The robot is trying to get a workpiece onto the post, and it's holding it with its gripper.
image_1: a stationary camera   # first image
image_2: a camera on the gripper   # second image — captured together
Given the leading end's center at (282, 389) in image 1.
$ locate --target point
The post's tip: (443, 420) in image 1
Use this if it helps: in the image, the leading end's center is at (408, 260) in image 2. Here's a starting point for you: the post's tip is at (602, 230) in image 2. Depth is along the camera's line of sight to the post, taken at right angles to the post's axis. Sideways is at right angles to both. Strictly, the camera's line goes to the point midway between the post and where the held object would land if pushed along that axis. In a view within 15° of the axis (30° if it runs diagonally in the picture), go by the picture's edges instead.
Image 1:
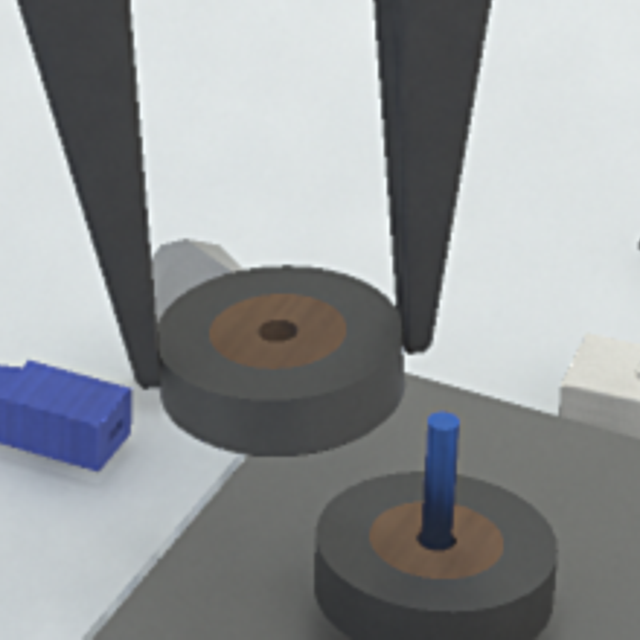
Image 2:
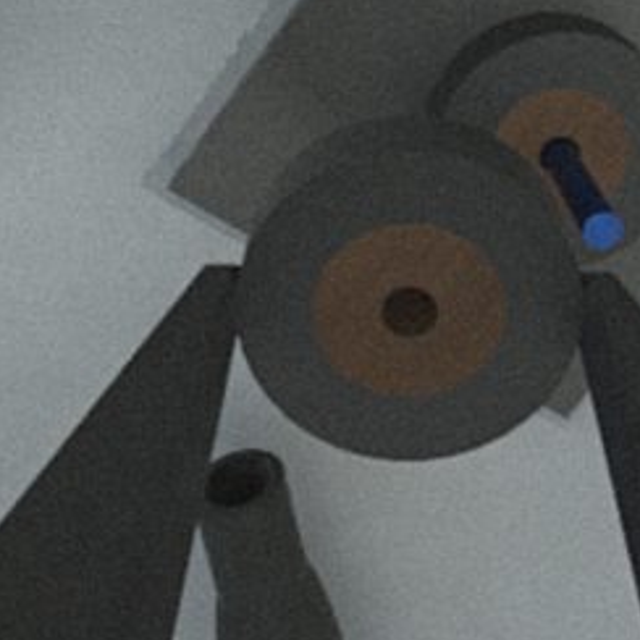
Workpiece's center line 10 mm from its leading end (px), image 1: (278, 334)
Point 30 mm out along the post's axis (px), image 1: (454, 253)
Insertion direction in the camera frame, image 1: [0.02, 0.90, 0.43]
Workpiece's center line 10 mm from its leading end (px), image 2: (409, 308)
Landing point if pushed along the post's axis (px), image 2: (402, 232)
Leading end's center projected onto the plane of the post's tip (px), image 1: (280, 426)
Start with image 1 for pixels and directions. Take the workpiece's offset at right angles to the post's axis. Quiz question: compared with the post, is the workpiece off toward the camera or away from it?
Toward it
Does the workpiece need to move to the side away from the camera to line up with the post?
Yes
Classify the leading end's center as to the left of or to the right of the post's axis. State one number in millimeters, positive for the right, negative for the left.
-25
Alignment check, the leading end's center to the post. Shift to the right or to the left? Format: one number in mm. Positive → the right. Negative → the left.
25
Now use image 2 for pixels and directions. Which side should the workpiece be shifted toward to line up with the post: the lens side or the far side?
the far side
